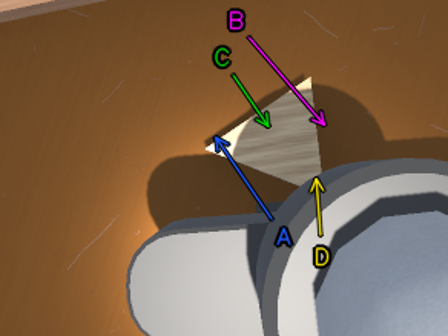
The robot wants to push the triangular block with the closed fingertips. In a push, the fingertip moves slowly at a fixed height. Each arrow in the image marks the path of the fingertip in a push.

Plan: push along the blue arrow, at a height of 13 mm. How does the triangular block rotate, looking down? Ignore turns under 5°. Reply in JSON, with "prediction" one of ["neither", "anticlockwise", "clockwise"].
{"prediction": "clockwise"}
